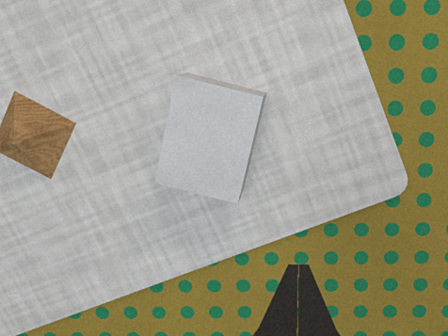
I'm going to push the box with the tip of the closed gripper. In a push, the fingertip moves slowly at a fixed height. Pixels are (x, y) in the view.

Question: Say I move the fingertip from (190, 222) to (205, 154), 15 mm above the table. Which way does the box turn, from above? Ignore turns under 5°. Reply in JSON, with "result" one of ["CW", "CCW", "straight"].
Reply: {"result": "straight"}
